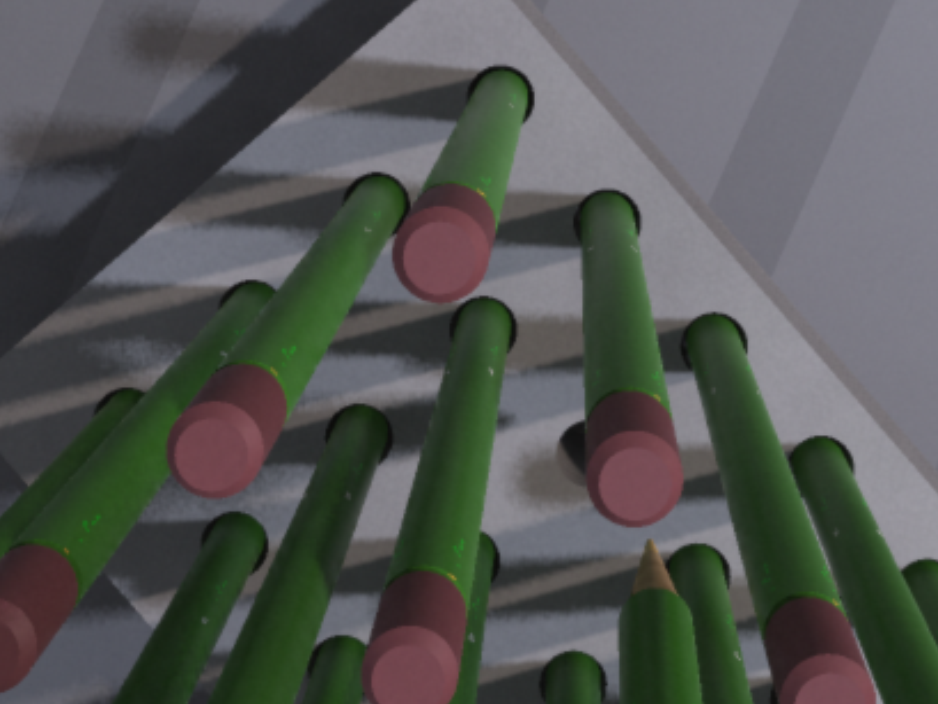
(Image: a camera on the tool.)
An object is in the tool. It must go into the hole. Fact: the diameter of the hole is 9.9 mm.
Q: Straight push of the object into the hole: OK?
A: No. Move the object 6.9 mm to the left and 4.6 mm further from the camera. Then slide it straight in.
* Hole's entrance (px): (590, 453)
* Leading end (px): (649, 541)
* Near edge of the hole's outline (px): (587, 419)
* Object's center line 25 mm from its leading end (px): (658, 663)
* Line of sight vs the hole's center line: 22°
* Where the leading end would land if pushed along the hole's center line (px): (635, 418)
